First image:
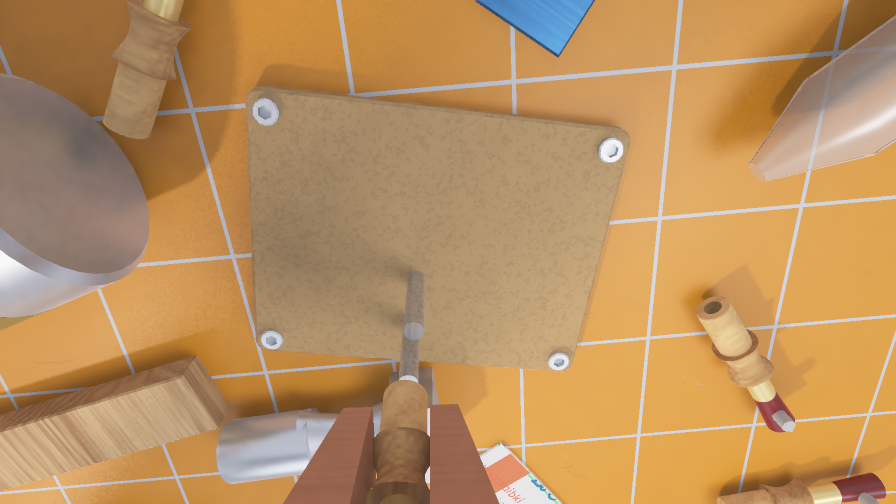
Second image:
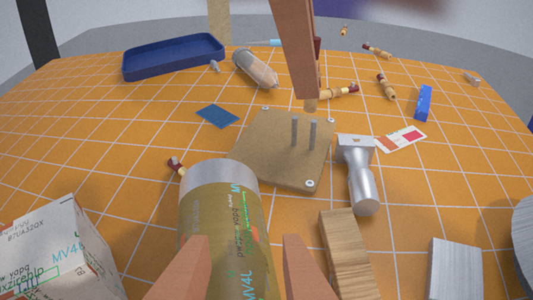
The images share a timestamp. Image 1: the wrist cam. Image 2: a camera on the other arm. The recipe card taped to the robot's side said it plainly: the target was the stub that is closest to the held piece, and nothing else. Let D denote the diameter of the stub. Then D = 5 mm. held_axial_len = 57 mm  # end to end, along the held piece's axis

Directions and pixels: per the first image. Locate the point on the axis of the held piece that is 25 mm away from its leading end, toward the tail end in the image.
(400, 486)
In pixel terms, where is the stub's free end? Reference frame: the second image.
(314, 120)
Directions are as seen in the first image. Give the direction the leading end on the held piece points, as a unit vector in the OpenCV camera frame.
[-0.04, -0.41, 0.91]
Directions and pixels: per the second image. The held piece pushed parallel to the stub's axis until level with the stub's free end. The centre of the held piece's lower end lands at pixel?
(309, 120)
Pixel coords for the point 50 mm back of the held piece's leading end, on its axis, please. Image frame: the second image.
(314, 47)
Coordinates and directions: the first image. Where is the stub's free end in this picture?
(408, 383)
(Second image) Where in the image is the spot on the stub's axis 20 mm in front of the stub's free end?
(316, 98)
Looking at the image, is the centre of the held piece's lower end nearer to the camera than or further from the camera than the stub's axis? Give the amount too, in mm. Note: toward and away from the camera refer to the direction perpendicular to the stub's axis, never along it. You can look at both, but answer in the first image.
Nearer, 3.9 mm
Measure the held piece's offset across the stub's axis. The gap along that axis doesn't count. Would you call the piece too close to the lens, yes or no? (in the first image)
Yes
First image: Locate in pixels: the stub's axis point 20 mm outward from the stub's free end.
(405, 443)
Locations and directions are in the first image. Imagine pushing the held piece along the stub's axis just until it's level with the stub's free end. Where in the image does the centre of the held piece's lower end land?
(407, 370)
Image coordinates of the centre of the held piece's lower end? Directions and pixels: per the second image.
(309, 109)
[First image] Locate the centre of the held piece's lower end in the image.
(405, 396)
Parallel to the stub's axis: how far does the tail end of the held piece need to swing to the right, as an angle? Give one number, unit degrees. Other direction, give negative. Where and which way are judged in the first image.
0
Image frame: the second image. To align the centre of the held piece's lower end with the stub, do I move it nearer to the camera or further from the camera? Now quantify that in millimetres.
0.0 mm
